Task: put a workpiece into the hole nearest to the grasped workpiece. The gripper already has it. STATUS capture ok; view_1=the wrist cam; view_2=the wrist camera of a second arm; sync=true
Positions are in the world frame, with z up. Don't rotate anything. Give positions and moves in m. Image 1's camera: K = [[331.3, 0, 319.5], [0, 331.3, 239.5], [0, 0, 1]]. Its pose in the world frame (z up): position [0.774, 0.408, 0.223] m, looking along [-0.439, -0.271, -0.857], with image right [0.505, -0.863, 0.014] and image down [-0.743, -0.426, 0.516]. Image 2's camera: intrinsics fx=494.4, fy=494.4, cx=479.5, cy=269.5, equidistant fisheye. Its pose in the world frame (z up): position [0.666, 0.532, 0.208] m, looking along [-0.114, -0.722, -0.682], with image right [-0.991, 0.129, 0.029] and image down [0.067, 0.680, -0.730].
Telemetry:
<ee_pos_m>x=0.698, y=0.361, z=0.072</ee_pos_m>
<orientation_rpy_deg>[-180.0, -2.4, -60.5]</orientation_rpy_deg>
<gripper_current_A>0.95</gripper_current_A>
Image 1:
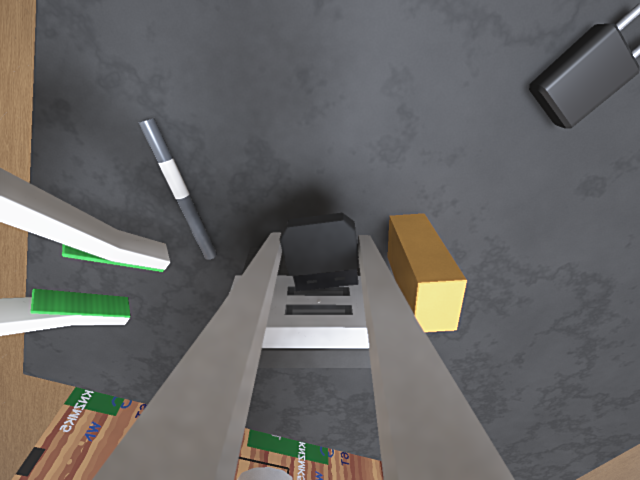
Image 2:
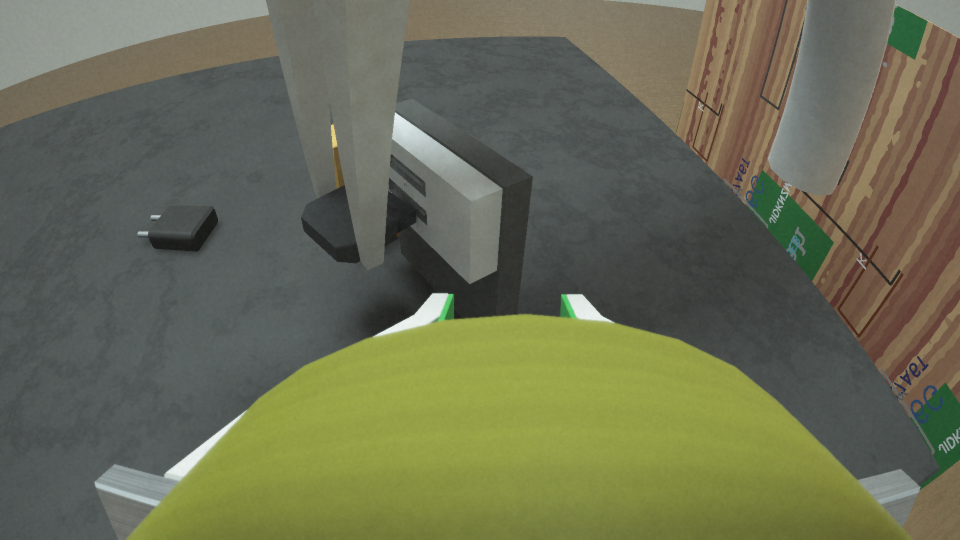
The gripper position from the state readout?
x=0.698, y=0.361, z=0.072
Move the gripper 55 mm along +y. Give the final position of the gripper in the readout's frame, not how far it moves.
x=0.698, y=0.416, z=0.072
